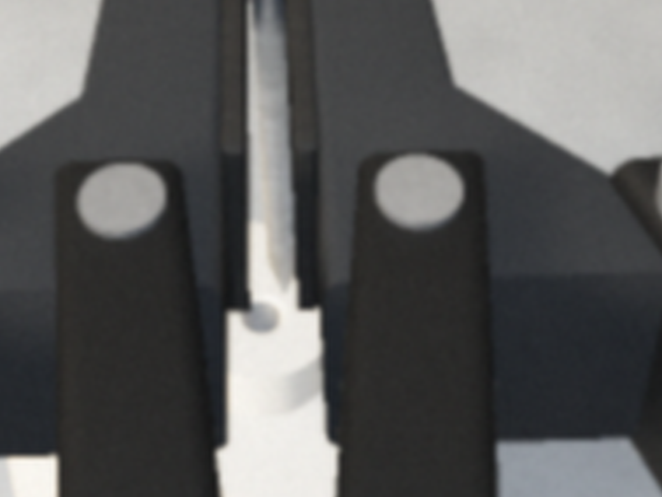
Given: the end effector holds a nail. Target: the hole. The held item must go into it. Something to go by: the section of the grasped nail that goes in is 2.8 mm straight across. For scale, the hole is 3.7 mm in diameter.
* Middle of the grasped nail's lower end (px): [284, 292]
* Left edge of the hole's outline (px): [243, 315]
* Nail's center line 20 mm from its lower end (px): [275, 122]
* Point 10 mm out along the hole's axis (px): [260, 244]
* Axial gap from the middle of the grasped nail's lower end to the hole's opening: 8.0 mm
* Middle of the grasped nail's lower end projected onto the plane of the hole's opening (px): [285, 347]
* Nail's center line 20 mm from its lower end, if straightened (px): [282, 134]

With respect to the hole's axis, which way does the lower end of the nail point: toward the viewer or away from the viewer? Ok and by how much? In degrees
Toward, 4°

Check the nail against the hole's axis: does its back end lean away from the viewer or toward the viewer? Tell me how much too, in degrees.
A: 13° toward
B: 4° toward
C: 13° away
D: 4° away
D

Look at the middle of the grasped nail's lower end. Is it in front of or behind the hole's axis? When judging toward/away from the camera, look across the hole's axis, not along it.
In front

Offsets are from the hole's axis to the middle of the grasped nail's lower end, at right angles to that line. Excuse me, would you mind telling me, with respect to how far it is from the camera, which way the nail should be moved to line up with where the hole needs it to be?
Farther from the camera

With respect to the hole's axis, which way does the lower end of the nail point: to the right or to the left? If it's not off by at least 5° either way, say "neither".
neither

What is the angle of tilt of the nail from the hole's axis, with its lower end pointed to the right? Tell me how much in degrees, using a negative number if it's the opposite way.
1
